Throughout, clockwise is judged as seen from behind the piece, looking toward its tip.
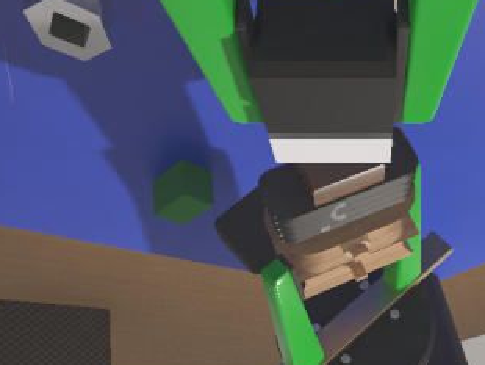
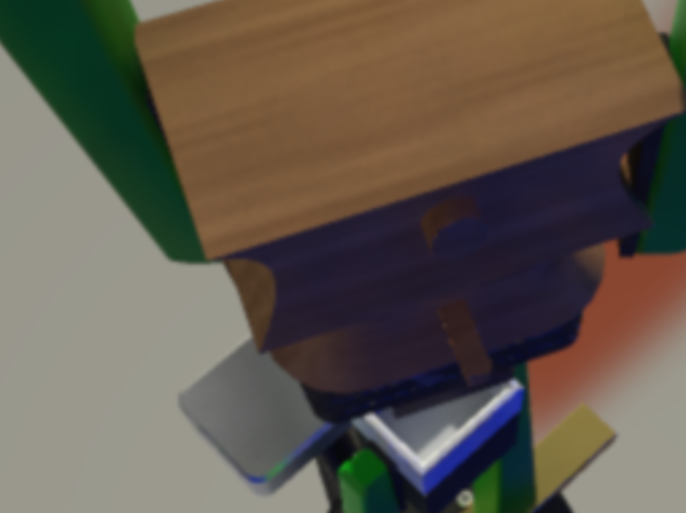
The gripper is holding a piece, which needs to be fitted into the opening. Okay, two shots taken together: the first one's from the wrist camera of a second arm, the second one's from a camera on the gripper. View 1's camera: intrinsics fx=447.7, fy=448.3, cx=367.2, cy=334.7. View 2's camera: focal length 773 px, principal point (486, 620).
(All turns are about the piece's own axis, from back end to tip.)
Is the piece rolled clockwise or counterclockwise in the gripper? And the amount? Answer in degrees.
19.2° counterclockwise
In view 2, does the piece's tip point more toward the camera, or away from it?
away
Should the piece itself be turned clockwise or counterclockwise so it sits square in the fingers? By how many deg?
19.2° clockwise
